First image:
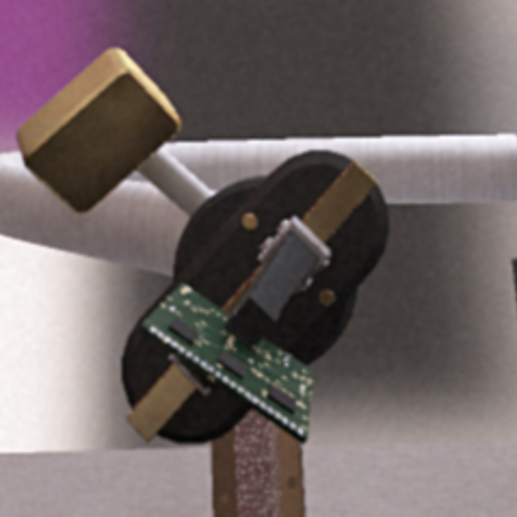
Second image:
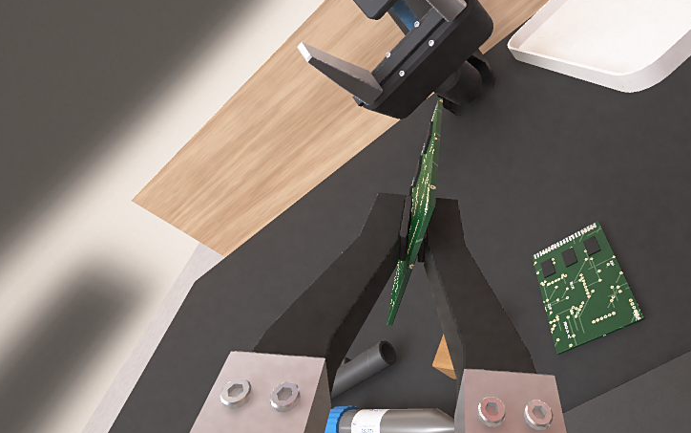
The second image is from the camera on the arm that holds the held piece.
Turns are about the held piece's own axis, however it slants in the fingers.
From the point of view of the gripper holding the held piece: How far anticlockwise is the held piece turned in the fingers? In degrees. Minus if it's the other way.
-12
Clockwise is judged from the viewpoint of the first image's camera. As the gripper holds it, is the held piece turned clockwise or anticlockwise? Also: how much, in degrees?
anticlockwise, 12°
